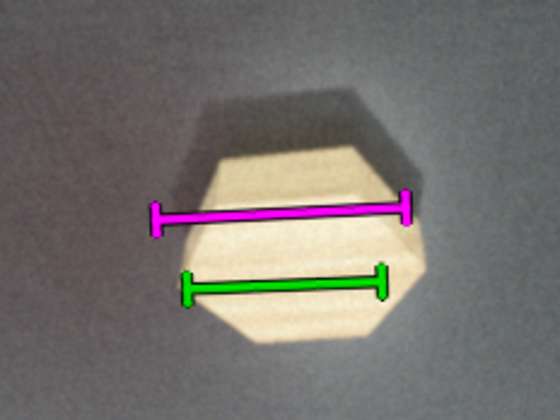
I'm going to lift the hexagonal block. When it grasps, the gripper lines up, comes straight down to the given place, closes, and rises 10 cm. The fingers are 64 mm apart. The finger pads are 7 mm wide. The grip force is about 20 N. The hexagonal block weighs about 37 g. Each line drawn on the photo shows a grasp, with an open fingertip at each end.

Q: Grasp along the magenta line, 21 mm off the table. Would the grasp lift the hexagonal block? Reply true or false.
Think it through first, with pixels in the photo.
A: Open fingertips: (156, 219) and (406, 207)
Way in: clear.
Between the pads: nothing. They close 2 mm short of it.
Answer: false
